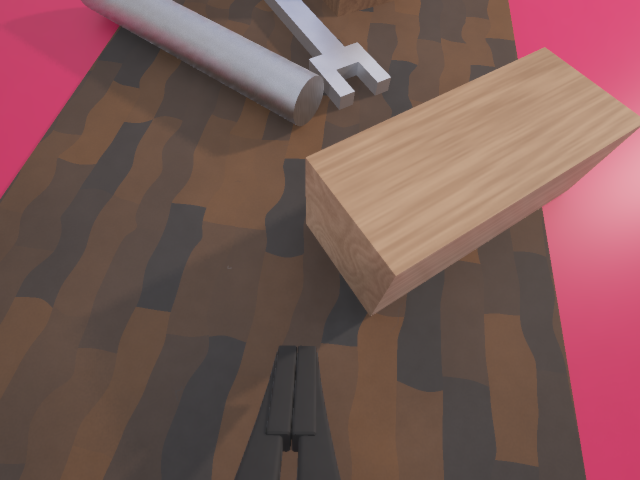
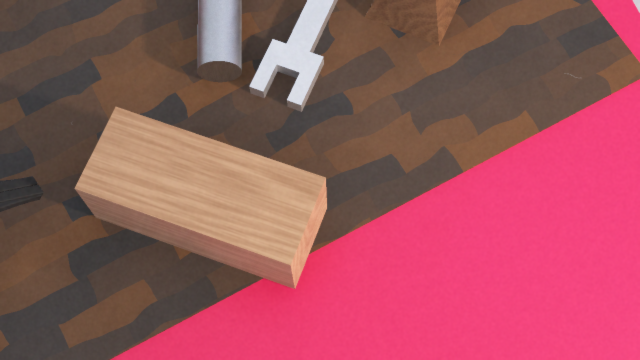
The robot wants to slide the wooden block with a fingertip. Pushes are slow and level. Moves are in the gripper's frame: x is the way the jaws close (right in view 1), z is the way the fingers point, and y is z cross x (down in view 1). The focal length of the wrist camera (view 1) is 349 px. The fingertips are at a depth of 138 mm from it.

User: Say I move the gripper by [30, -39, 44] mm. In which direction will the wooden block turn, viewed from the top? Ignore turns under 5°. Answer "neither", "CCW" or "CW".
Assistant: CW

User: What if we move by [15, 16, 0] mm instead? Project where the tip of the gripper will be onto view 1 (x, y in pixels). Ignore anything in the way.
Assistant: [334, 384]

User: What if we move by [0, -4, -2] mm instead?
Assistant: [297, 348]

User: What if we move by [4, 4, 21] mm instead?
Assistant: [308, 330]

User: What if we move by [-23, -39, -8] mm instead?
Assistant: [226, 271]

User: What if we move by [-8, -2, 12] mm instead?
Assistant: [279, 331]

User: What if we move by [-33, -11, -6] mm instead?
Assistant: [205, 337]
